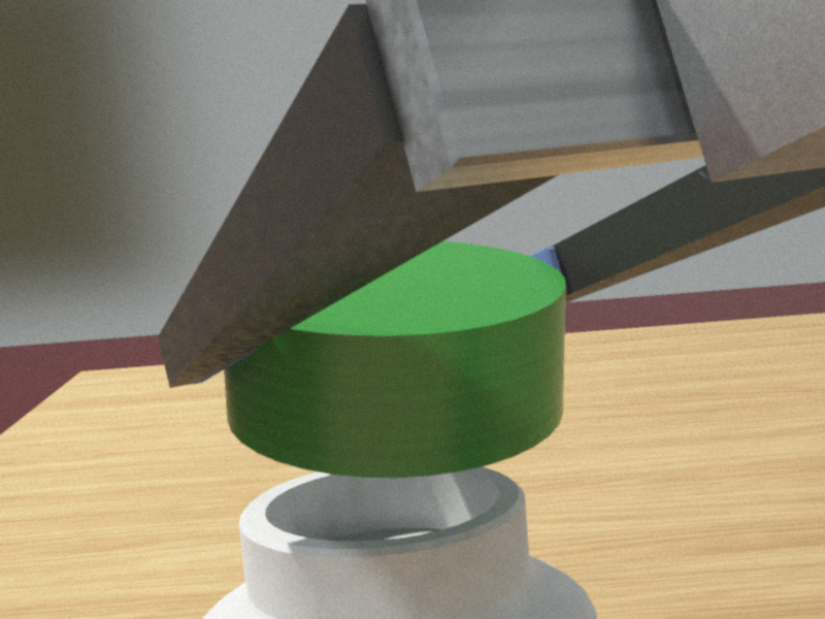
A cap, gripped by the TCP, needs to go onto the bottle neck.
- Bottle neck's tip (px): [382, 499]
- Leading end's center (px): [395, 408]
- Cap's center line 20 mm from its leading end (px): [392, 293]
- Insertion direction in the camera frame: [0.08, 0.98, 0.16]
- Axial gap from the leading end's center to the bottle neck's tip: 17.1 mm
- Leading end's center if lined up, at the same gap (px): [373, 403]
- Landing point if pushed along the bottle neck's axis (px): [403, 506]
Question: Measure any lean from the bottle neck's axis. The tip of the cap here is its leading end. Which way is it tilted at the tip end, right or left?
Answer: left
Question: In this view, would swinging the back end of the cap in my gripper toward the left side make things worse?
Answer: No
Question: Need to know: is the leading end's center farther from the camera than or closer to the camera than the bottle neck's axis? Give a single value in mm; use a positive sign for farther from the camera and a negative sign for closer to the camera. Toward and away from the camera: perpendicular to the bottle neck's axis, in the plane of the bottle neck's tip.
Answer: -4.6
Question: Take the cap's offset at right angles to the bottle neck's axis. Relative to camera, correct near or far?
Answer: Far
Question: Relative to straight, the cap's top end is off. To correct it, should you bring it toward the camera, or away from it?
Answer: away
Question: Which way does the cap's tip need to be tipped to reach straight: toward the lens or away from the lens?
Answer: Toward the lens, by 7.9°.
